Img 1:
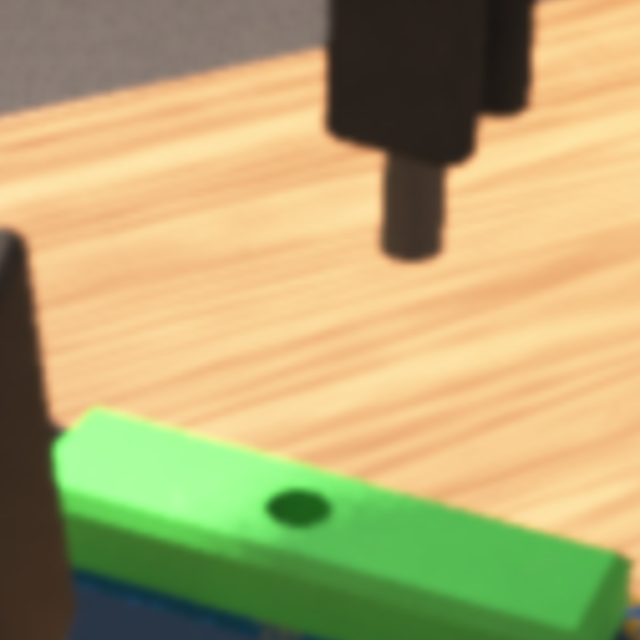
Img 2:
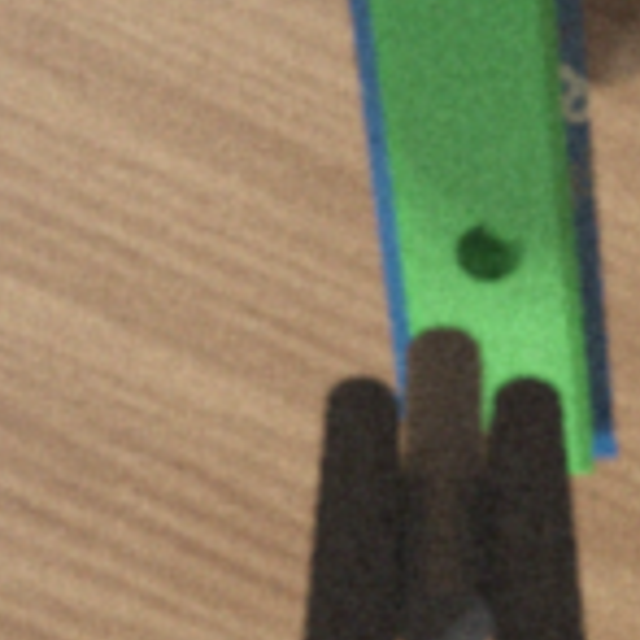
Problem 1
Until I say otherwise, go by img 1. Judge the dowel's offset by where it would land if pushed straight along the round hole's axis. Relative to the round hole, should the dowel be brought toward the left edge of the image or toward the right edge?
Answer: It should be brought toward the left edge.
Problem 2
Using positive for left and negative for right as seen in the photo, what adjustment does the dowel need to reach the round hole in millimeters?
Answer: +9.3 mm
